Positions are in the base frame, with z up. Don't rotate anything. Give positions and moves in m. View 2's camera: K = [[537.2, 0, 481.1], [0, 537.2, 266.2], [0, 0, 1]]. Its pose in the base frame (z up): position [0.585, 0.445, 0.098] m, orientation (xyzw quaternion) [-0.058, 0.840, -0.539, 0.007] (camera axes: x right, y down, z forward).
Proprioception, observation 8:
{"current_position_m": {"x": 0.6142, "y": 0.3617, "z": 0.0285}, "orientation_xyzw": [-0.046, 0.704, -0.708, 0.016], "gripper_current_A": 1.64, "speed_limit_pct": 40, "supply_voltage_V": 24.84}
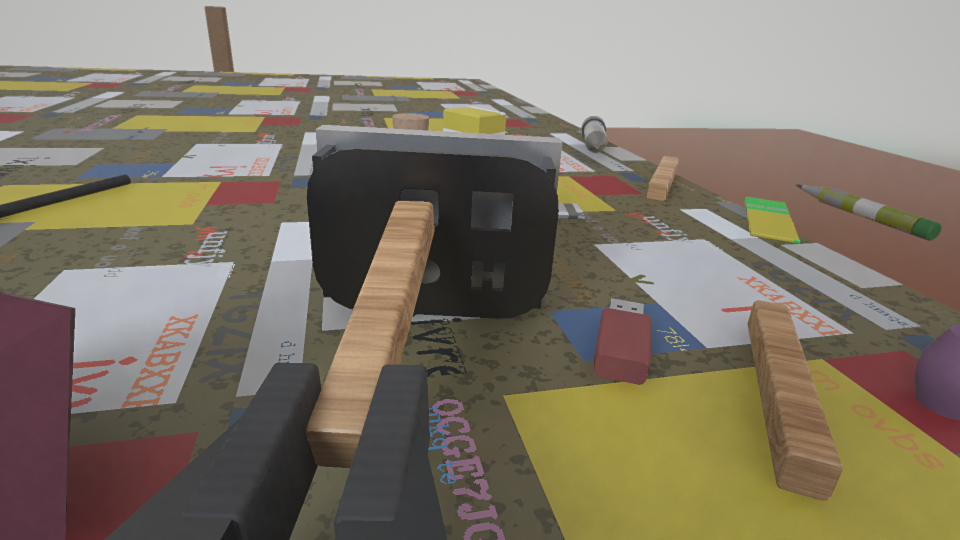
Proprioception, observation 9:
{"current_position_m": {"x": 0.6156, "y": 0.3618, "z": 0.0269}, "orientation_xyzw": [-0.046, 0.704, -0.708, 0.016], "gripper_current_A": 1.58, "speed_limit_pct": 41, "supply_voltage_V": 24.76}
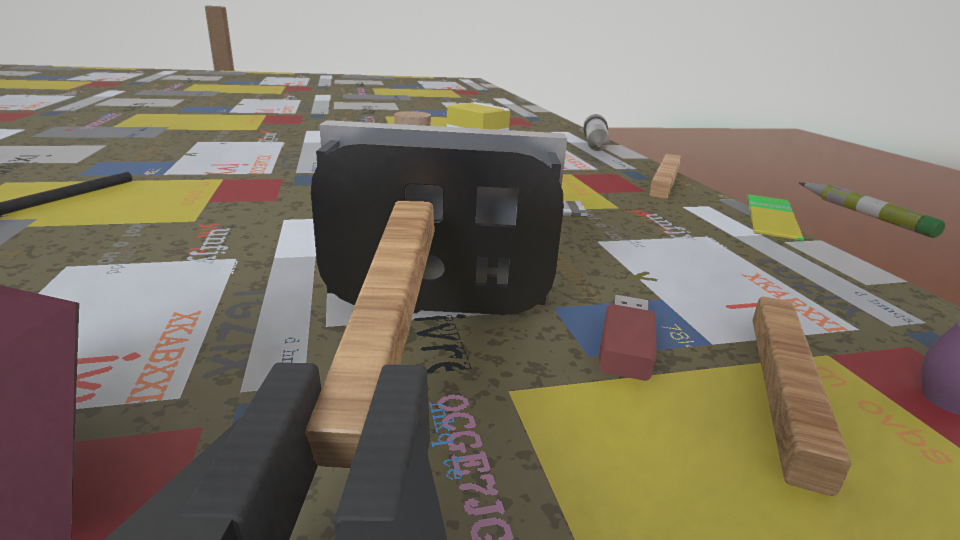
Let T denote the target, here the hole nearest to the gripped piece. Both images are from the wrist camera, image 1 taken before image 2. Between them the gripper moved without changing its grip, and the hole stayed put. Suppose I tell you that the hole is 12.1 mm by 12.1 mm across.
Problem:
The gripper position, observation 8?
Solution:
{"x": 0.6142, "y": 0.3617, "z": 0.0285}
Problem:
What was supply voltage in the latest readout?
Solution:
24.76 V
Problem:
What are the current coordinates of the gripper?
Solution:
{"x": 0.6156, "y": 0.3618, "z": 0.0269}
